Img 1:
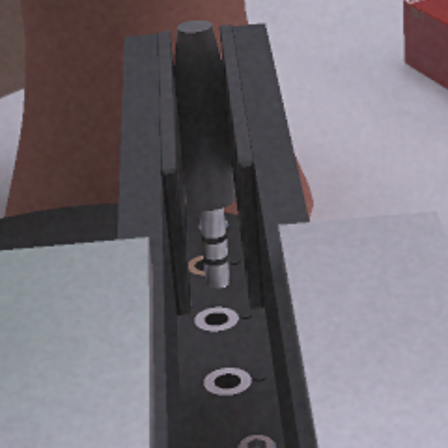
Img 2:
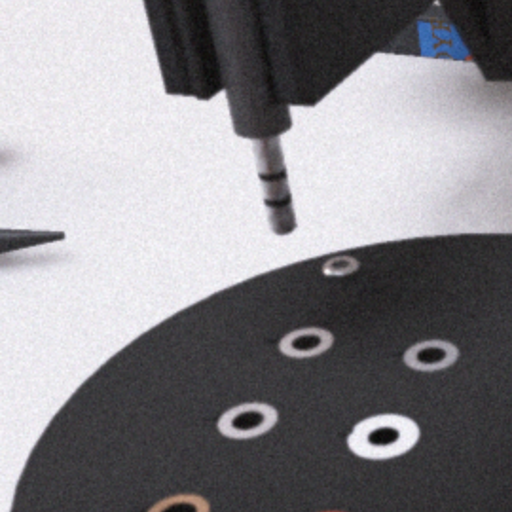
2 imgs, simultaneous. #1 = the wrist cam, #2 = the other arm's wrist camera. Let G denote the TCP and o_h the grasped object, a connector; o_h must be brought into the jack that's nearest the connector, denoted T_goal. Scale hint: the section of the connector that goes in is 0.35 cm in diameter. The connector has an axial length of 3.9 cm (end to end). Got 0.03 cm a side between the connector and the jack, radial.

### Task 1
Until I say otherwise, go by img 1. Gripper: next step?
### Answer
It's lined up and straight, so slide it straight in.
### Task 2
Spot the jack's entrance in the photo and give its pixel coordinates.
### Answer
(227,381)
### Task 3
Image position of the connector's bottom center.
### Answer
(218,285)
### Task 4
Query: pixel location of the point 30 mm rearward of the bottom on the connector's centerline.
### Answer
(200,93)
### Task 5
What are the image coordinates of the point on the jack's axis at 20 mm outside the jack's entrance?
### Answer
(217,266)
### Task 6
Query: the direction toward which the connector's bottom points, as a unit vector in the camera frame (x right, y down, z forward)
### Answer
[0.11, 0.87, 0.48]
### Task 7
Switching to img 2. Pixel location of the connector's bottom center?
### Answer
(284,231)
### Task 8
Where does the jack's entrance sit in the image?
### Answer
(306,342)
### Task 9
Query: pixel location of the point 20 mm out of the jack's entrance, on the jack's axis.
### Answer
(279,209)
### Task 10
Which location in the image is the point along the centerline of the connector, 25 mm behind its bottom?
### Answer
(244,37)
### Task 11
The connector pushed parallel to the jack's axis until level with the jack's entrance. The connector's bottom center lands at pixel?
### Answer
(307,342)
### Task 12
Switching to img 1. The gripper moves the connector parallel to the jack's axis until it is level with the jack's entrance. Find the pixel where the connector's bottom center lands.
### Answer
(227,381)
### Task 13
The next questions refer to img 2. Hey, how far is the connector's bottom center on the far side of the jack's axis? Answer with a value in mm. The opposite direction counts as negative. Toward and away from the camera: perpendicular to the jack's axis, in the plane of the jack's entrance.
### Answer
0.0
